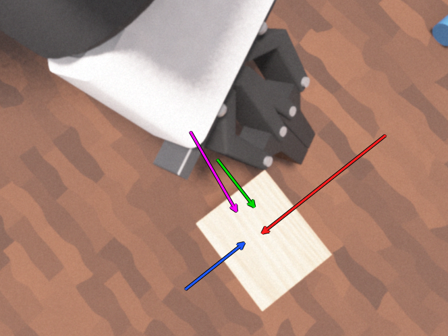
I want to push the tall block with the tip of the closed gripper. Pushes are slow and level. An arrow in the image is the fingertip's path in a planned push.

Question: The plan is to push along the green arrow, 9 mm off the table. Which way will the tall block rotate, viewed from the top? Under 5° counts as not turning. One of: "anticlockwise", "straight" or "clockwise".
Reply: clockwise

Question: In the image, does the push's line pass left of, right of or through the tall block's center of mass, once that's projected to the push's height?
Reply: Right of it

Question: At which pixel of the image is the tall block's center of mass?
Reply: [251, 231]

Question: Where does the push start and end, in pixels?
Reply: From [217, 159] to [253, 206]
